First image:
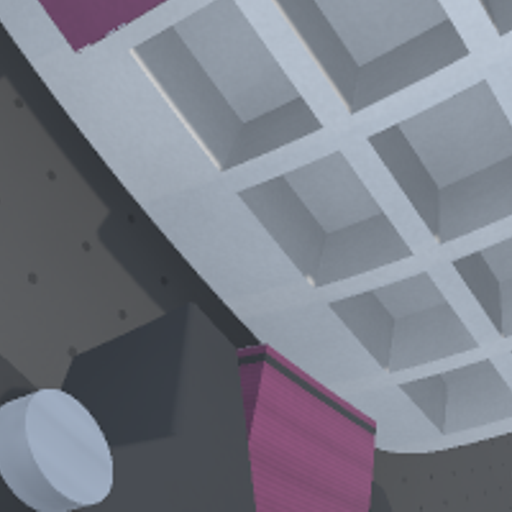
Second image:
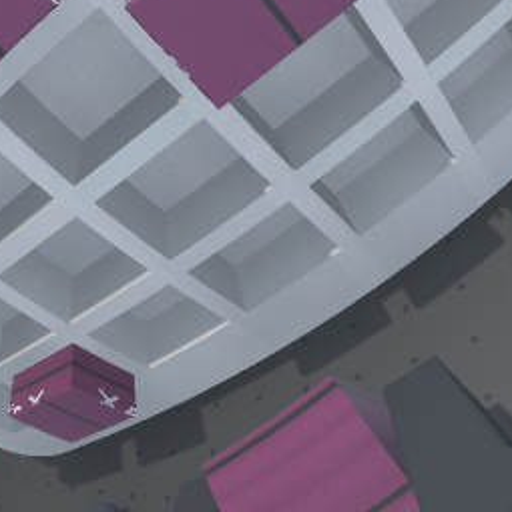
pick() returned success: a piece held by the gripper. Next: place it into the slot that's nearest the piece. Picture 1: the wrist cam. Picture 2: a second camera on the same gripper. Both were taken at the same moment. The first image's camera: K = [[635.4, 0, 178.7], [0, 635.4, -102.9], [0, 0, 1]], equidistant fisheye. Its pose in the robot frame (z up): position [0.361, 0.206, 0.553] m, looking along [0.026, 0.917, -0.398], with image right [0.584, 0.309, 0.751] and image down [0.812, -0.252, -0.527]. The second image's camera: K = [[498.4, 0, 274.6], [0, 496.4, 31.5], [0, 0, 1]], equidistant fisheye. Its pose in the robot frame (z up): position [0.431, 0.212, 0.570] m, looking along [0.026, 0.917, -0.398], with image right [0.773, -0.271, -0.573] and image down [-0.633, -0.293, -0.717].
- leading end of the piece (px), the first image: [257, 397]
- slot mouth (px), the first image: [326, 226]
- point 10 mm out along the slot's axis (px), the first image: [313, 280]
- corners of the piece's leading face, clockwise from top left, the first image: [131, 362], [267, 340], [376, 419], [250, 437]
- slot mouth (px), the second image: [266, 262]
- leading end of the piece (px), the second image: [299, 435]
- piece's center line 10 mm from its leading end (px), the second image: [337, 498]
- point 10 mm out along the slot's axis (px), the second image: [282, 308]
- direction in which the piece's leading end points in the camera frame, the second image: [-0.38, -0.20, 0.90]
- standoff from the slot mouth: 29.8 mm
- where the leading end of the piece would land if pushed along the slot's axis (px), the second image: [247, 273]
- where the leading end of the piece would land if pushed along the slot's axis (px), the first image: [313, 206]

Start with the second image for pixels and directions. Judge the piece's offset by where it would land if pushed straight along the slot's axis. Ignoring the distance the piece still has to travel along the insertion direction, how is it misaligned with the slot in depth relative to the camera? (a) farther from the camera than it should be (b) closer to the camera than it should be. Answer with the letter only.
a

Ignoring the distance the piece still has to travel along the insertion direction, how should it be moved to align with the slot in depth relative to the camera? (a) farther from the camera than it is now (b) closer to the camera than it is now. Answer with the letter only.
b

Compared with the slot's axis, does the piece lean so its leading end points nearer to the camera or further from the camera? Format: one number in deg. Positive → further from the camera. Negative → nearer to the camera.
4

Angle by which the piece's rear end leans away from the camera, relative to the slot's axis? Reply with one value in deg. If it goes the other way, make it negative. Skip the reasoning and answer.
-4

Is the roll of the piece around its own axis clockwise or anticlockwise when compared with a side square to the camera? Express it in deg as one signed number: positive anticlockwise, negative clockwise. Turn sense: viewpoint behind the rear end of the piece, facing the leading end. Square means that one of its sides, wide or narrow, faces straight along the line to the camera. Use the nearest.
22

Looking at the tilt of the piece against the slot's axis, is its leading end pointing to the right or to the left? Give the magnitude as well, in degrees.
9 deg left

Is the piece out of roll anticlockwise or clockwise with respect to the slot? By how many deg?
1 deg clockwise

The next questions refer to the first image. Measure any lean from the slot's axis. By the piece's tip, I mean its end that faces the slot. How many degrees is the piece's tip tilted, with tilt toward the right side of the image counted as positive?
-6°

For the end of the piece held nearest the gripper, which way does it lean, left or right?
right
